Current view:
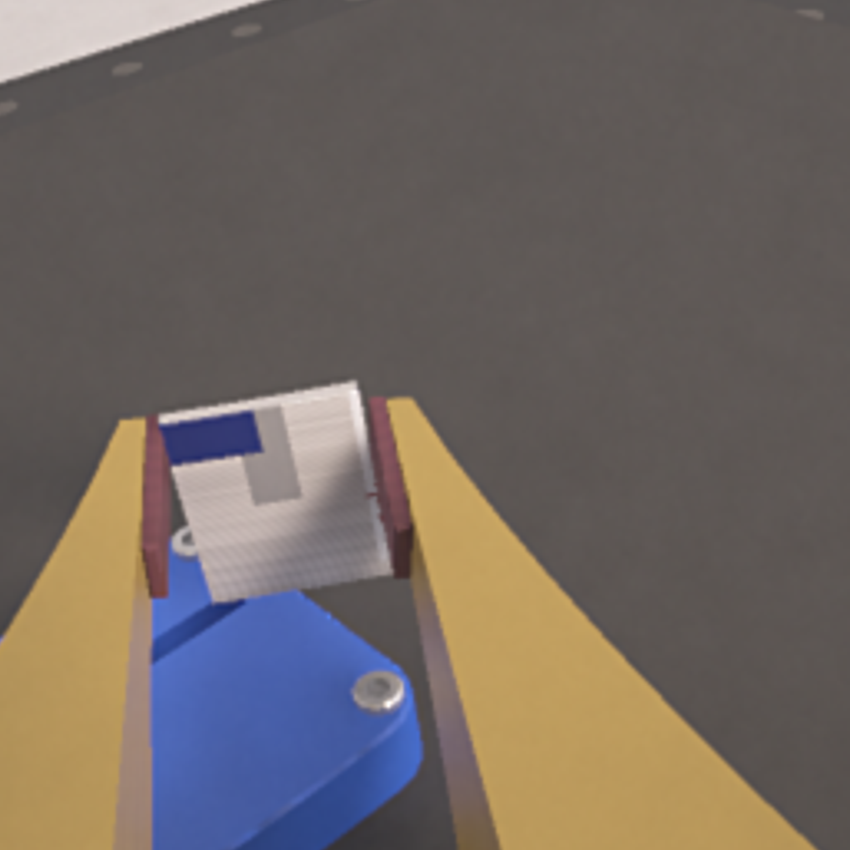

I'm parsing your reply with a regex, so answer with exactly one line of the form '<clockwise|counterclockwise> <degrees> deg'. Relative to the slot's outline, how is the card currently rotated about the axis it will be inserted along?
clockwise 35 deg
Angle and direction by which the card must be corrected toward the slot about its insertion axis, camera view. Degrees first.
35° counterclockwise
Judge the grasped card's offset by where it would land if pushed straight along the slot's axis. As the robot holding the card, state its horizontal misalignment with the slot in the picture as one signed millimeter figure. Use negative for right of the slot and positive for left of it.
-19.9 mm
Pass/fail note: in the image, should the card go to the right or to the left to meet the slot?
To the left
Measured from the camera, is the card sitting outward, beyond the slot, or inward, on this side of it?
Inward
